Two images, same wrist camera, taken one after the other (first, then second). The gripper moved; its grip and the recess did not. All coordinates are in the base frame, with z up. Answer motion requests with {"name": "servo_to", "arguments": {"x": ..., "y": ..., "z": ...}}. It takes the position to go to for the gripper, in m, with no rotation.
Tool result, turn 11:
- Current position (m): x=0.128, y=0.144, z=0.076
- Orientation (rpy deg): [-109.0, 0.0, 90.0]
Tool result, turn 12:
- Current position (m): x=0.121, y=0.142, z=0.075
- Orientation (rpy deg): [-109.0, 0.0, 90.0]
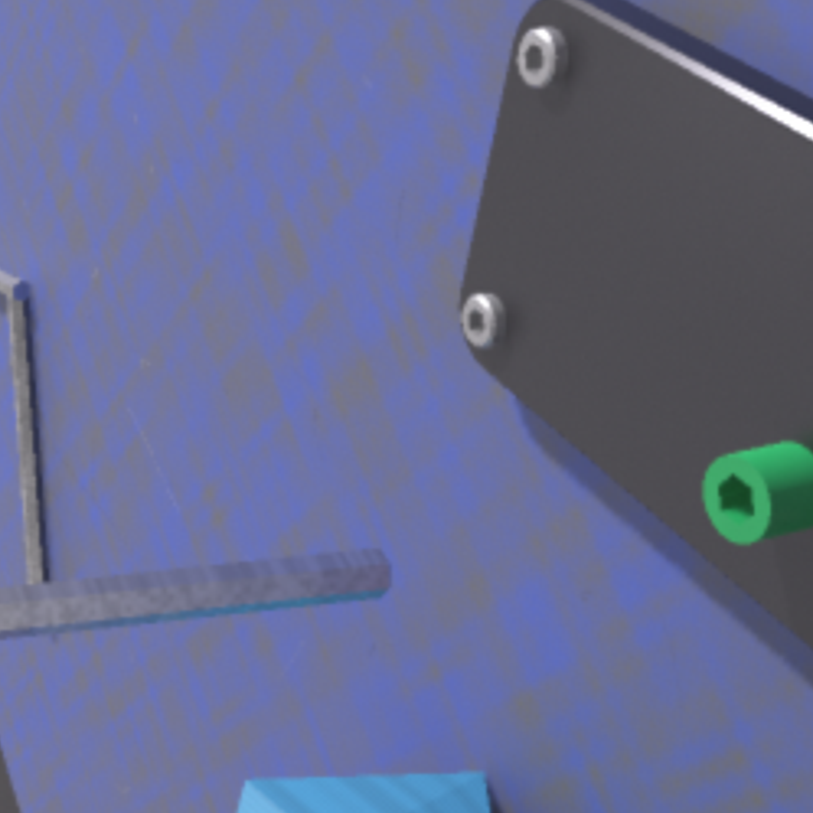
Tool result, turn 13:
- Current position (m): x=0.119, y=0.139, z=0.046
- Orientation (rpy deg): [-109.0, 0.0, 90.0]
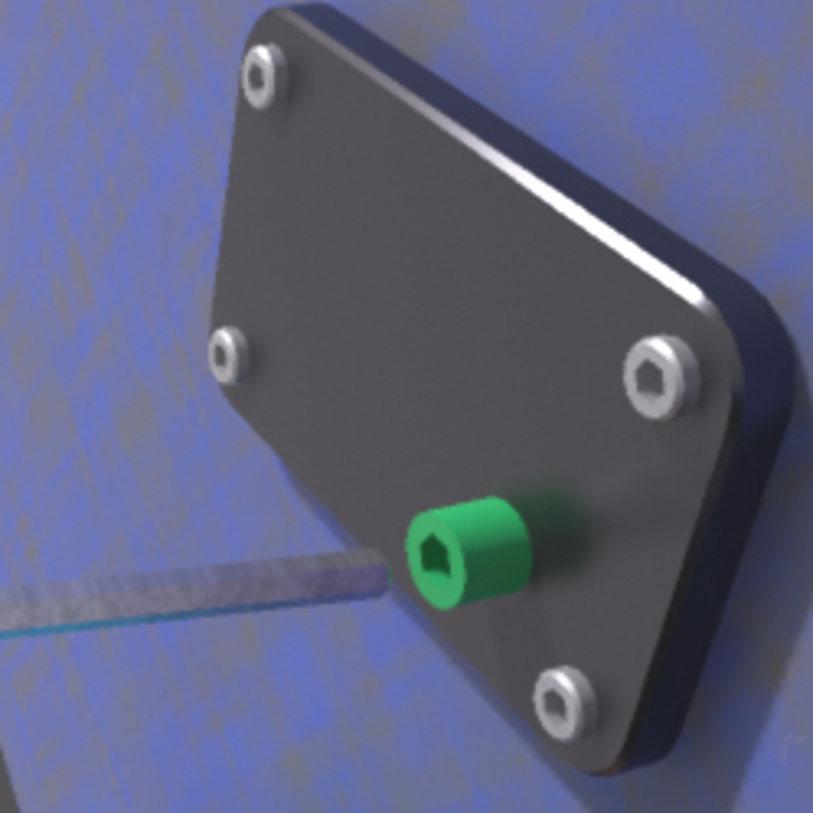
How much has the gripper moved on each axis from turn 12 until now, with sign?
x=-0.002, y=-0.003, z=-0.029
